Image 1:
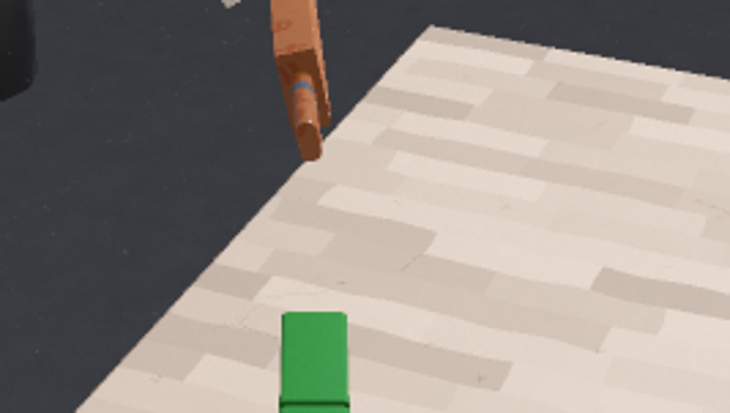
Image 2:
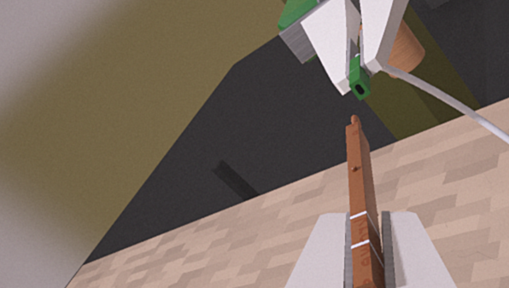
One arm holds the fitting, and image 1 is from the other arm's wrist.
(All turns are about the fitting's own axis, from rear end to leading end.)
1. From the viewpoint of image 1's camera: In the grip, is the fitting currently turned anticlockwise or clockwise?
clockwise
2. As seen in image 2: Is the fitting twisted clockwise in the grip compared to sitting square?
no
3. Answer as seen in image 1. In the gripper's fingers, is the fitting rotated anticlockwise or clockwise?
clockwise
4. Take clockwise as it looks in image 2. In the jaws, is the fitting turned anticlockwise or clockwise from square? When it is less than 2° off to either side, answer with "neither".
anticlockwise
